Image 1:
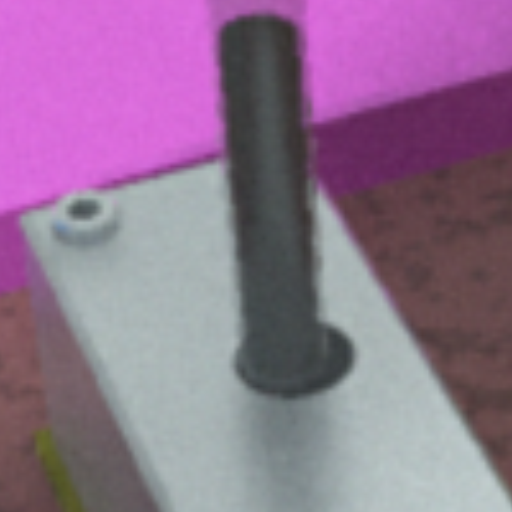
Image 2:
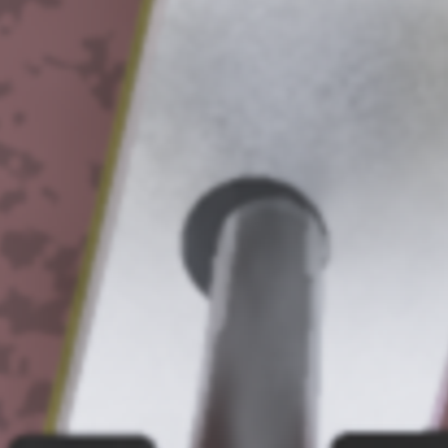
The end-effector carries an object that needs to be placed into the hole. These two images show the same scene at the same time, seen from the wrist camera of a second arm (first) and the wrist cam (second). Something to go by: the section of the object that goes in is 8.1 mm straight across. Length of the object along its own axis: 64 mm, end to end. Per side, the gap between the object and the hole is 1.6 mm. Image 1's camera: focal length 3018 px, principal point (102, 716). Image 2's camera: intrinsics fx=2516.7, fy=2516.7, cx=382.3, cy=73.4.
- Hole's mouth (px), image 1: (294, 357)
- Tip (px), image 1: (283, 363)
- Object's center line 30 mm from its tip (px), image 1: (261, 88)
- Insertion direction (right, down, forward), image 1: [0.10, 0.69, 0.72]
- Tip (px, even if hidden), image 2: (272, 244)
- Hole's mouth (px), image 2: (254, 246)
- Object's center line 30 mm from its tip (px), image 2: (257, 406)
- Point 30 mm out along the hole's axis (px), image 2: (235, 408)
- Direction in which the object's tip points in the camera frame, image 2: [-0.01, -0.28, 0.96]
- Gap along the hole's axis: 0.2 mm
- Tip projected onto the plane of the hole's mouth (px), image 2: (272, 243)
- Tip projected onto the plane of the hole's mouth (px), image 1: (283, 365)
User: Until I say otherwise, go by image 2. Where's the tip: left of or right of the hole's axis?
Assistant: Right
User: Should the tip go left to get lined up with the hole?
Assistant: Yes
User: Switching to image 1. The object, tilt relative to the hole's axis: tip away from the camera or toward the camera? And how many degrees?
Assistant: 0°
